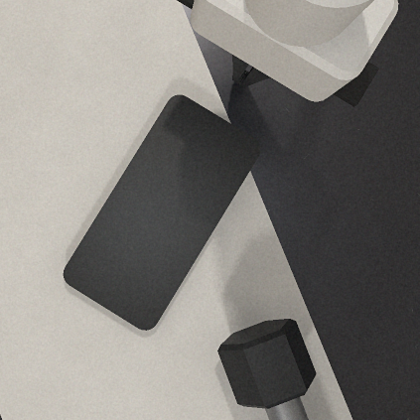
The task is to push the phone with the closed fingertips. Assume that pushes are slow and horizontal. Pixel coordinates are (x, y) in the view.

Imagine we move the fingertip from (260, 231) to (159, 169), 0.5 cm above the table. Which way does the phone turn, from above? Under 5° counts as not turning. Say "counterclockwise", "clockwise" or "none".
counterclockwise

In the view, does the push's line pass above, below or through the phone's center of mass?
Above it

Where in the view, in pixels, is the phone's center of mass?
(162, 211)

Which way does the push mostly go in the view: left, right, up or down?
left
